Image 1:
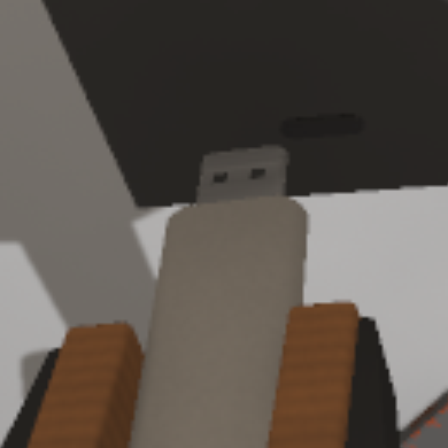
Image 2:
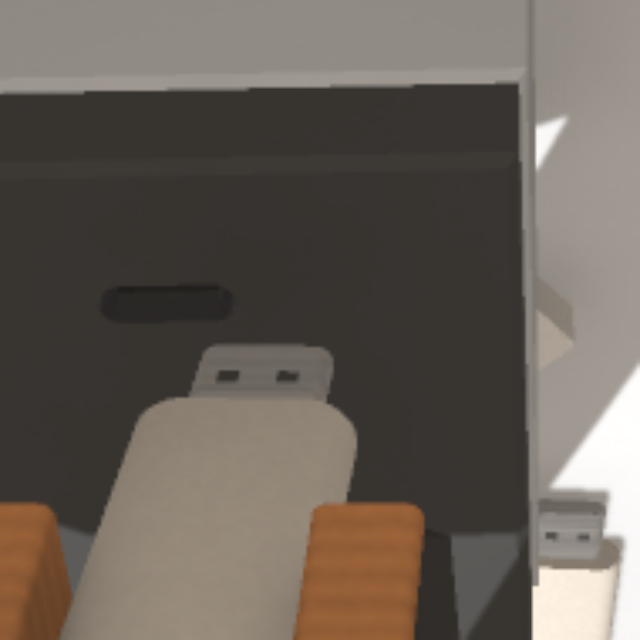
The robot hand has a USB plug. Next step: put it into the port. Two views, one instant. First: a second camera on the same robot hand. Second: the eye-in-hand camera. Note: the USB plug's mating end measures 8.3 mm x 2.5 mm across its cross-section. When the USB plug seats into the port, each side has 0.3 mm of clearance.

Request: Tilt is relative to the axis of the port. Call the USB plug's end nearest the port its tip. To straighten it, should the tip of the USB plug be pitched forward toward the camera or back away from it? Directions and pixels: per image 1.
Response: The tip should be pitched back away from the camera.
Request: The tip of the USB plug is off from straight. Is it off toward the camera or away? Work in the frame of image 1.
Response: toward
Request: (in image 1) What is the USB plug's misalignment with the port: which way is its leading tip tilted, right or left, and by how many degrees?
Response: Left, 4.7 degrees
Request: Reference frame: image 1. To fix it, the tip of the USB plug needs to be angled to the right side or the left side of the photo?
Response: It needs to be angled to the right side.
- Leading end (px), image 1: (245, 155)
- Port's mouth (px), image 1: (322, 126)
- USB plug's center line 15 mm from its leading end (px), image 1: (229, 292)
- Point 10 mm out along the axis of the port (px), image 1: (309, 206)
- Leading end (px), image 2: (268, 359)
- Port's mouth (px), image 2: (167, 304)
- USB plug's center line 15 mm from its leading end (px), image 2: (221, 526)
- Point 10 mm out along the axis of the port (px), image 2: (141, 414)
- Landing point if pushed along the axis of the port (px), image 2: (275, 315)
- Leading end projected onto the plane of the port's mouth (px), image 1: (252, 124)
